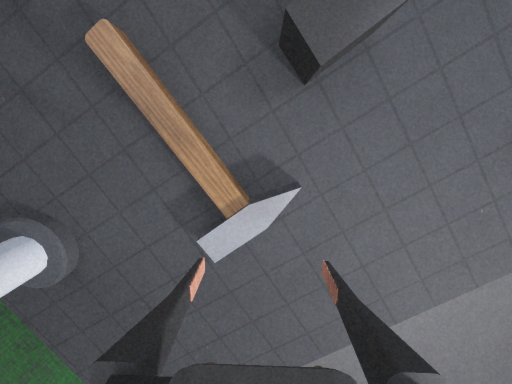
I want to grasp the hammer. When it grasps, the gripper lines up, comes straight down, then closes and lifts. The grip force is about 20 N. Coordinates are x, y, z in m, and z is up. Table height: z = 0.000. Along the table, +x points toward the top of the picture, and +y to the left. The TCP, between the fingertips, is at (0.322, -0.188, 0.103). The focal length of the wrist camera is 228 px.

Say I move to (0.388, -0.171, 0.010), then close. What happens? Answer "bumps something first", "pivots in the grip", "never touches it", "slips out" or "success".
bumps something first

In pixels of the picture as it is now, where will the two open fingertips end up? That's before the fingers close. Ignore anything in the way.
(207, 157) and (288, 158)

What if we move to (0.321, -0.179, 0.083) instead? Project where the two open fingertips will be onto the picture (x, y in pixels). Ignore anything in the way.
(200, 251) and (304, 253)

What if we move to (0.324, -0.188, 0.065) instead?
(215, 237) and (311, 240)

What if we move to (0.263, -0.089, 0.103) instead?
(84, 328) and (189, 331)

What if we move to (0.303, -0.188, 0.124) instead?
(198, 309) and (328, 313)

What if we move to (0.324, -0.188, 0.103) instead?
(204, 260) and (322, 263)

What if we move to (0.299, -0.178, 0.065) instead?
(206, 263) and (298, 265)

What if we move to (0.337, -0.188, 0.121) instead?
(196, 258) and (332, 262)

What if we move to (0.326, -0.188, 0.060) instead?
(216, 233) and (310, 235)
